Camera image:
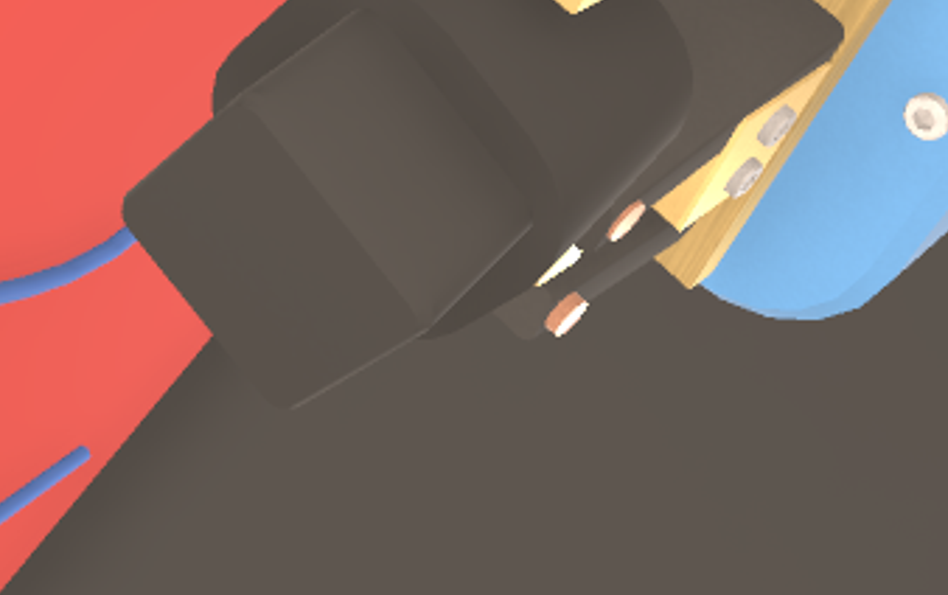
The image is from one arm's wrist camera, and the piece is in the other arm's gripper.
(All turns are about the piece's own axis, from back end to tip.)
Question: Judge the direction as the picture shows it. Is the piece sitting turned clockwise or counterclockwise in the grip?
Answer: Clockwise
